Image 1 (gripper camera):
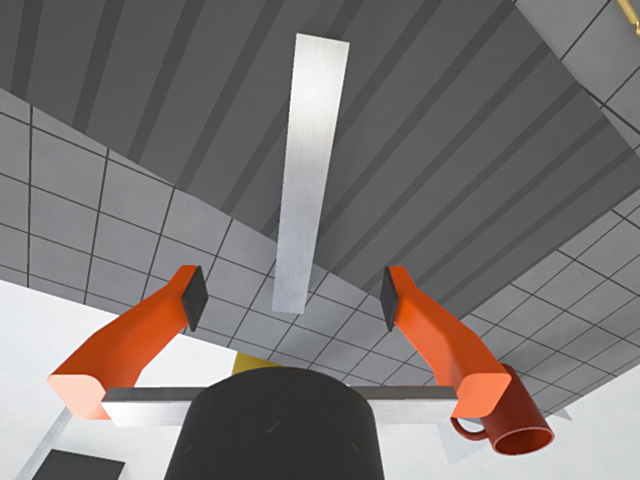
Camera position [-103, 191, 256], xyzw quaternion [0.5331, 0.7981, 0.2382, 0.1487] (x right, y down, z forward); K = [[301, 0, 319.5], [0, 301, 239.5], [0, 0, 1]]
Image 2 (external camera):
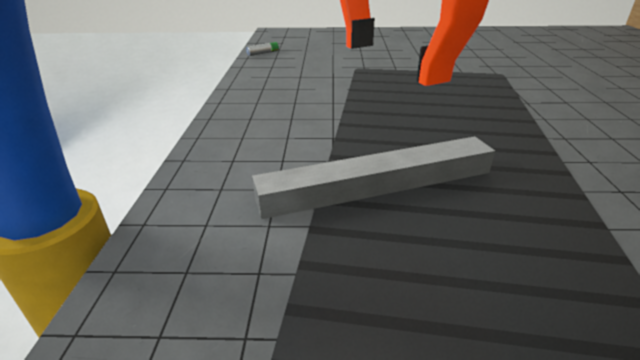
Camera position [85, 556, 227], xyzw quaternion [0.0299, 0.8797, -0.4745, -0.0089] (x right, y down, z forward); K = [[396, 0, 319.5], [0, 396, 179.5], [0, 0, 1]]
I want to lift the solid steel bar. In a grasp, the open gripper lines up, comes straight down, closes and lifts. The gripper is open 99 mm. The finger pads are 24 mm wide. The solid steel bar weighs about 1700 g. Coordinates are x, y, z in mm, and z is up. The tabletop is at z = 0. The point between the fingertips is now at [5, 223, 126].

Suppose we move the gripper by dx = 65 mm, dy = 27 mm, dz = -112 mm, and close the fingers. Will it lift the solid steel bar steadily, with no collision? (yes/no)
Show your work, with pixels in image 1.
Open fingertips: [253, 262] and [352, 262]
Their height above the table: 14 mm
Way in: clear.
The fingers overlap it by 13 mm from their tips.
Width at the pads: 35 mm
Once gripped, the pads press on it about 5° from head-on.
Weight: about 1700 g
Center of mass: [301, 203], 65 mm horizontally from the middle of where it's gripped
That's more twist than the pads can resist.
Answer: no

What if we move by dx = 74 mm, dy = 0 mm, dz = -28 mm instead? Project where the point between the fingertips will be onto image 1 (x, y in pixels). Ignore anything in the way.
[262, 327]

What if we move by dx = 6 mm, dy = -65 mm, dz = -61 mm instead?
[208, 203]

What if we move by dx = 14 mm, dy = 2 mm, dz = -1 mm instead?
[288, 298]

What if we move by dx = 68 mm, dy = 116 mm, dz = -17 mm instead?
[401, 369]

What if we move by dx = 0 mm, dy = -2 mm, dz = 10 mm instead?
[290, 294]

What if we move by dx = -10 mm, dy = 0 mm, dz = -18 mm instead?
[301, 250]

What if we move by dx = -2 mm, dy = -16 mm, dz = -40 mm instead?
[275, 233]

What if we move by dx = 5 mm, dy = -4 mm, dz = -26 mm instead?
[288, 259]
